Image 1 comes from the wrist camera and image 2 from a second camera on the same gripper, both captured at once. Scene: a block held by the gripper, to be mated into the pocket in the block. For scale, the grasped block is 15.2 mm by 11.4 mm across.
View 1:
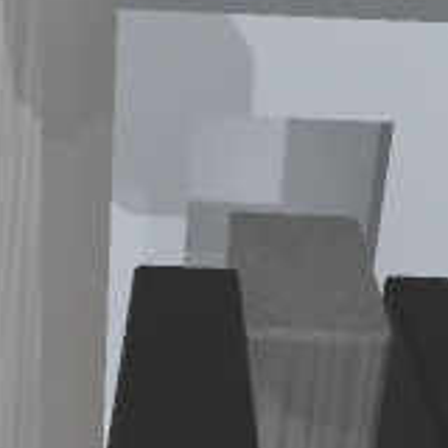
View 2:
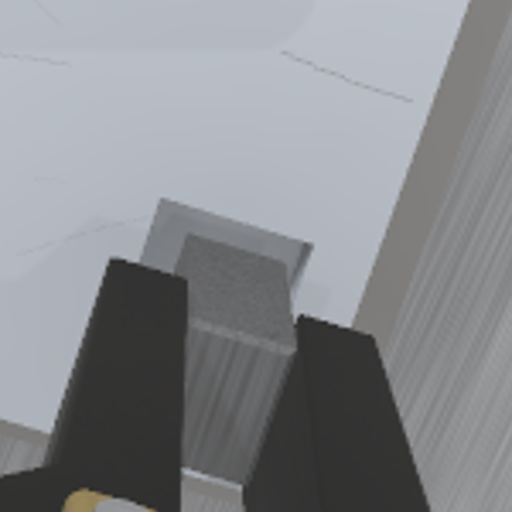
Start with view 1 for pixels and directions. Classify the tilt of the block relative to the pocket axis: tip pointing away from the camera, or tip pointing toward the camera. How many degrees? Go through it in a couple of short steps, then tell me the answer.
If it were straight, the block would be seen about 26° from end-on
It's seen about 26° from end-on
Its tail end leans 26 - 26 = 0°
Answer: 0°
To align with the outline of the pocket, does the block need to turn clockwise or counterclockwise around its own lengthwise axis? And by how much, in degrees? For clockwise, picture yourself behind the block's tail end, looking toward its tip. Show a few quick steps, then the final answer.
Across its tip, its midline runs from (231, 284) to (338, 289)
Matched to the pocket, that would run from (231, 284) to (338, 289)
So it's rolled about 0°
Answer: 0°
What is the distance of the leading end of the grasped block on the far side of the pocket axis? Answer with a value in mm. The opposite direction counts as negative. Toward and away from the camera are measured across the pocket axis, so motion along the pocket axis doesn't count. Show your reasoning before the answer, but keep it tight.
View 1: tip at (284, 287), pocket at (282, 230)
View 2: tip at (214, 307), pocket at (207, 308)
Let g be the gap along the axis, d the offset away from view 1's camera, and s the offset to the right in view 1
s ≈ -0.7 mm
In view 1 it looks 5.2 mm out along the axis: 0.4 g + 0.92 d + 0.01 s = 5.2
In view 2 it looks -0.2 mm out along the axis: 0.39 g - 0.92 d - 0.04 s = -0.2
Solving: g = 6.3 mm, d = 2.9 mm
Answer: 2.9
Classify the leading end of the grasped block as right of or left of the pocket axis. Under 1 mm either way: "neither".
neither
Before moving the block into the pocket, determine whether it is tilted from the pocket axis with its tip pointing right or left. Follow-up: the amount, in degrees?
0°
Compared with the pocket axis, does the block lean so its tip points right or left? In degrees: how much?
0°
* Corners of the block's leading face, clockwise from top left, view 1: (237, 215), (347, 220), (330, 354), (225, 350)
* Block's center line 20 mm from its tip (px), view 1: (303, 394)
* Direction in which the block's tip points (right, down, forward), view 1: [0.03, -0.50, 0.86]
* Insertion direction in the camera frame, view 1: [0.02, -0.50, 0.87]
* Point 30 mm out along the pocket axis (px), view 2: (206, 432)
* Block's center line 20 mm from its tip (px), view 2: (216, 386)
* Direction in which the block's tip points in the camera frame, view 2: [-0.01, -0.18, 0.98]
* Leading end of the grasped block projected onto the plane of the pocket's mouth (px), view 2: (214, 285)
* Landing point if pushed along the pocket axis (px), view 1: (279, 259)
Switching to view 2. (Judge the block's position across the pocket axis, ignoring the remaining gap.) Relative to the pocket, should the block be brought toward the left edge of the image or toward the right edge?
It should be brought toward the left edge.
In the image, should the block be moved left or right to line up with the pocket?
Left
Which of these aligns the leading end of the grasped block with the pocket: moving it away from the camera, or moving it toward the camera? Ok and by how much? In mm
Away, 2.9 mm
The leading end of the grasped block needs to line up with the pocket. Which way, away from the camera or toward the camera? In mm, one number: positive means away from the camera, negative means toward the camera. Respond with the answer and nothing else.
2.9
